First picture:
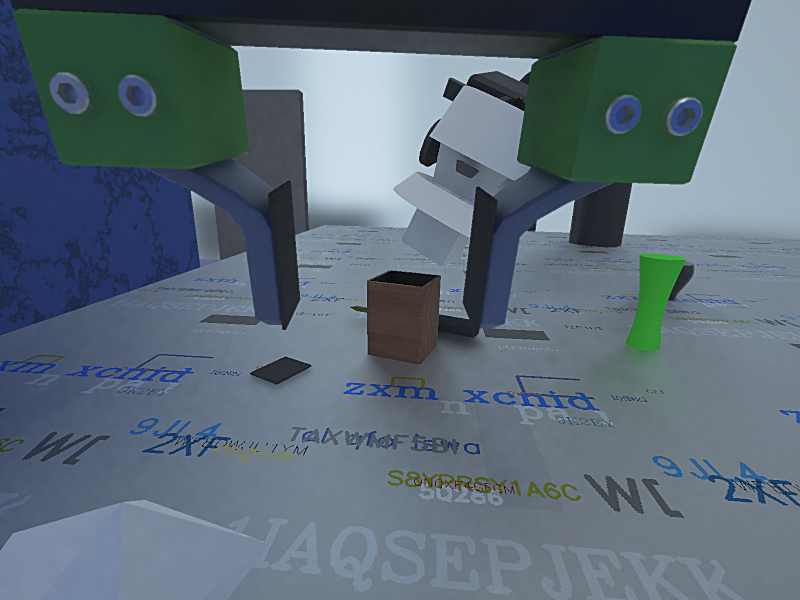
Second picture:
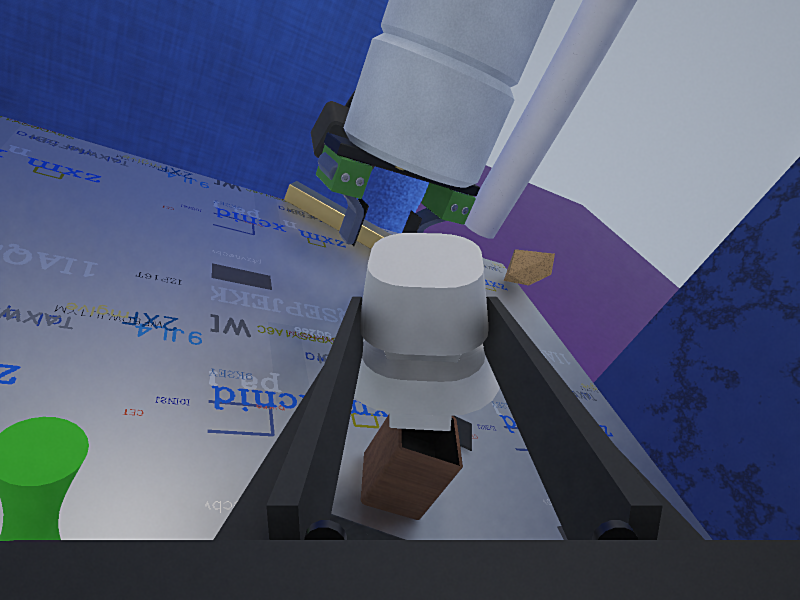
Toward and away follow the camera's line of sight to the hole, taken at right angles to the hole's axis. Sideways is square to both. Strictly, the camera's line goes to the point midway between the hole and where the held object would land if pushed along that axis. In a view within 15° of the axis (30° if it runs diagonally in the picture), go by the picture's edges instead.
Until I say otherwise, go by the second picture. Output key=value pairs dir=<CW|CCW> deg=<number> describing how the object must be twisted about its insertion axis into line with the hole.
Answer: dir=CCW deg=4
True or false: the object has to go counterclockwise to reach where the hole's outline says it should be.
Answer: True.
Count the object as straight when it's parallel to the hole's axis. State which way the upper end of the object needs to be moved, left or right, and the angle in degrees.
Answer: Right, 22 degrees
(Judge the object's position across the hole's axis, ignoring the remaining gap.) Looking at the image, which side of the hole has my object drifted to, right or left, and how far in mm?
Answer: Left, 8.2 mm
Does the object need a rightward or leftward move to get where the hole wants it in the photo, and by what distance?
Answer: Rightward, 8.2 mm
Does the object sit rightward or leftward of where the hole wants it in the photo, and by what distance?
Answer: Leftward, 8.2 mm
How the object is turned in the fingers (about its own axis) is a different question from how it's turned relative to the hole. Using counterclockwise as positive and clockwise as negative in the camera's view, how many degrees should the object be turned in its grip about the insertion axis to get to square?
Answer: +4°
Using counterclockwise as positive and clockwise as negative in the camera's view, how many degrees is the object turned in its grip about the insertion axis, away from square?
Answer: -4°
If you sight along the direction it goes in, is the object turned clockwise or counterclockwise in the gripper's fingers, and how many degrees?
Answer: Clockwise, 4 degrees
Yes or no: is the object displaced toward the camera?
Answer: Yes
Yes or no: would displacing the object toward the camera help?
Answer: No
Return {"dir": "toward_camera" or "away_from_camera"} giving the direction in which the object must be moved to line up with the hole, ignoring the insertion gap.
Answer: {"dir": "away_from_camera"}
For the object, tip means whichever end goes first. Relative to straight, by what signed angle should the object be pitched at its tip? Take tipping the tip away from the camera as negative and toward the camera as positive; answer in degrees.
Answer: +14°
